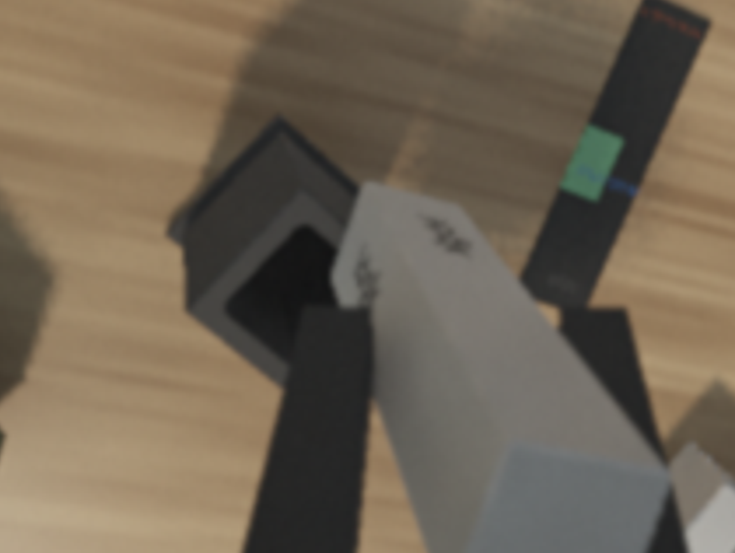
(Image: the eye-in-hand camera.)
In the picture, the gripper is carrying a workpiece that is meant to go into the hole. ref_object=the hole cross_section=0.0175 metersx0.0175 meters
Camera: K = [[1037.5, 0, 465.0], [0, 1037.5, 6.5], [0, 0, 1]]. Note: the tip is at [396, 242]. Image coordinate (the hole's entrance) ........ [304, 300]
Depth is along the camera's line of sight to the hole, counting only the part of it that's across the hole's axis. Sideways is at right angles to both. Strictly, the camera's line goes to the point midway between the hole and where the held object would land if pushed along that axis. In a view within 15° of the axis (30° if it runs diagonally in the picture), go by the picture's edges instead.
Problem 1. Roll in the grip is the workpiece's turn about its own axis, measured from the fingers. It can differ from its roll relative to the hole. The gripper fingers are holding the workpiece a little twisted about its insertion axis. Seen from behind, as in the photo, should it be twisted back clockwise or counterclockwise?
Counterclockwise
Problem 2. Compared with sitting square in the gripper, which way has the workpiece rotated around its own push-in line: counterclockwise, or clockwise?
It has rotated clockwise, by 19.7 degrees.
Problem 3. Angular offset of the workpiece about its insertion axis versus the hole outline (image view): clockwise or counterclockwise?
counterclockwise
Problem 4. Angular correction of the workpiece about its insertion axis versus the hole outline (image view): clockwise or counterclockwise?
clockwise
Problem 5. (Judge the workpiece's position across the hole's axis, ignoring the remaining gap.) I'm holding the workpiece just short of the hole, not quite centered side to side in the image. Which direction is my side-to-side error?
Rightward.
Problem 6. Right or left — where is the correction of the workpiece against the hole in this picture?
Left
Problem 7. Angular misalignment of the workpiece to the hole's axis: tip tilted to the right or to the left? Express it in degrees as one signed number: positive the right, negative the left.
0.9
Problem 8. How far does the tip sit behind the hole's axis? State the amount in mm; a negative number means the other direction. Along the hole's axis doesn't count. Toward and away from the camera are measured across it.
-2
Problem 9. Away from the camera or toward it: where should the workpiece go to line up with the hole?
Away from it
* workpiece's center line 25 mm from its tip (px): [434, 311]
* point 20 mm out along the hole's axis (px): [323, 361]
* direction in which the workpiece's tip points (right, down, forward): [-0.25, -0.13, 0.96]
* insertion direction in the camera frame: [-0.27, -0.12, 0.96]
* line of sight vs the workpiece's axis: 23.2°
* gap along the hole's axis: 0 mm
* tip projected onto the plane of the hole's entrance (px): [396, 242]
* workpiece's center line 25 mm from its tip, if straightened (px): [437, 309]
